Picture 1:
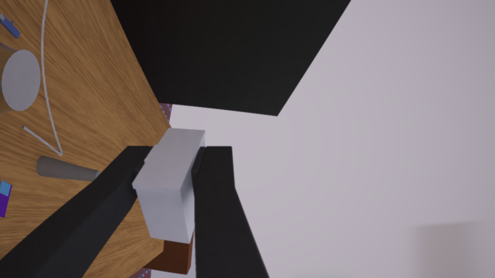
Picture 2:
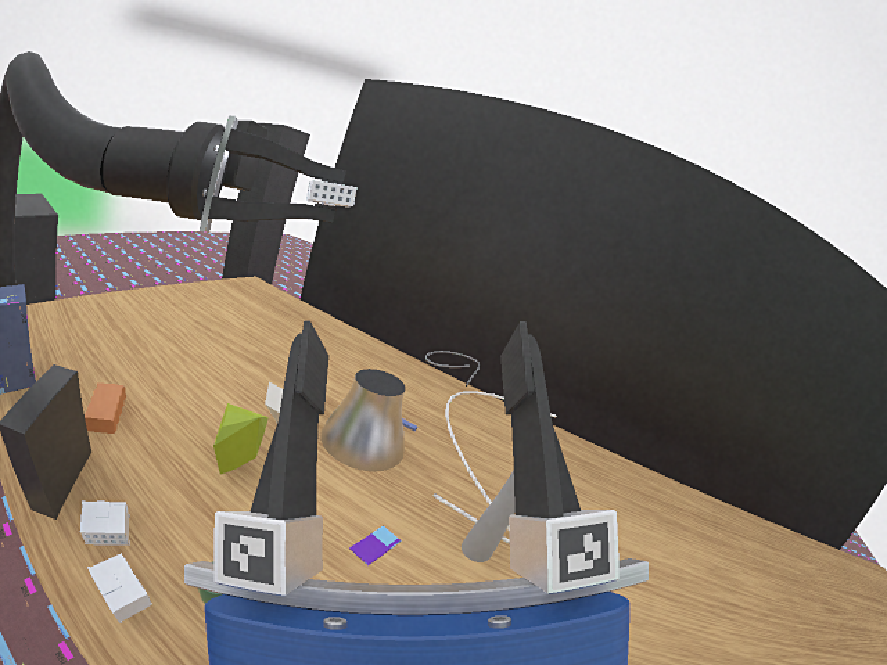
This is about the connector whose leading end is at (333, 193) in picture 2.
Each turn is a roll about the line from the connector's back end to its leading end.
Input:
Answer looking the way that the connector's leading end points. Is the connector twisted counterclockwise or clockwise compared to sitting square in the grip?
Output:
Clockwise
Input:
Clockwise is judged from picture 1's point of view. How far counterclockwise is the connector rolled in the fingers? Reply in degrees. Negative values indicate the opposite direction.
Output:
-5
